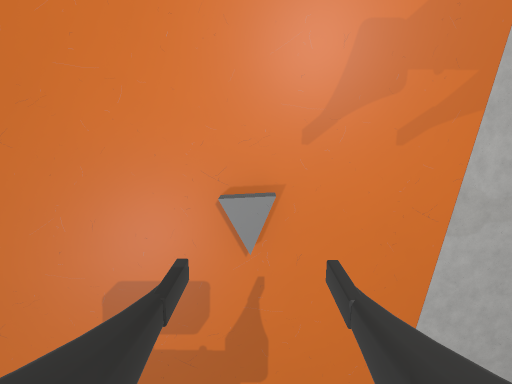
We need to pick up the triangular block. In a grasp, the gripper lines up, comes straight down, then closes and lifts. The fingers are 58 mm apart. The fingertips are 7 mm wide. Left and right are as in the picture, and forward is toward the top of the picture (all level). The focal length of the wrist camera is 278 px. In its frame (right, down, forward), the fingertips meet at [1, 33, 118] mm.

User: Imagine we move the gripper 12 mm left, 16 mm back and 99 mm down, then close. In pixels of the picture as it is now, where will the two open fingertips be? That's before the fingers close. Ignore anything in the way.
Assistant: [205, 229] and [279, 230]

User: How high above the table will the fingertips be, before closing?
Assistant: 19 mm

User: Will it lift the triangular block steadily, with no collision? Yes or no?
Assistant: No

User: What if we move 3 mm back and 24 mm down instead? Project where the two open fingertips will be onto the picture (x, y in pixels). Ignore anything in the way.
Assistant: [200, 254] and [314, 255]

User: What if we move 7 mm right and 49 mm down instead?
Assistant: [221, 232] and [318, 233]

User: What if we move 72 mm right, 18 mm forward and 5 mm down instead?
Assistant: [358, 224] and [494, 225]
